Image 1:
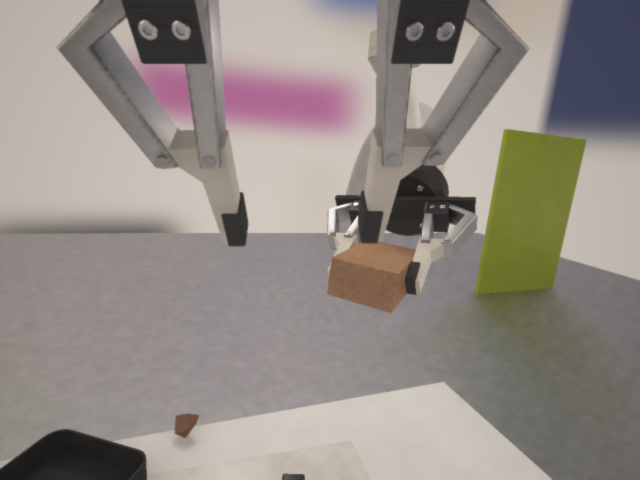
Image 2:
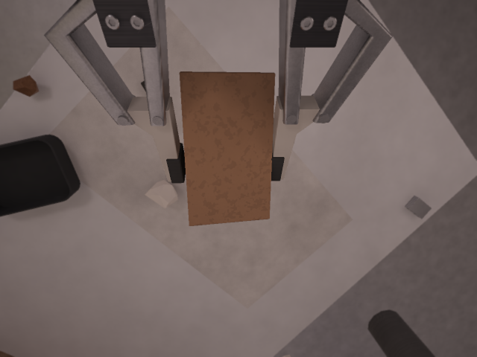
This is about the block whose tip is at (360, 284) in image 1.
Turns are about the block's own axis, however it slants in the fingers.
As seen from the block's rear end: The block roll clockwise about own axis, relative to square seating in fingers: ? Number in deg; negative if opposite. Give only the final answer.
-8
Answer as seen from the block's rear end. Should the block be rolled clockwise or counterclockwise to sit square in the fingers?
clockwise
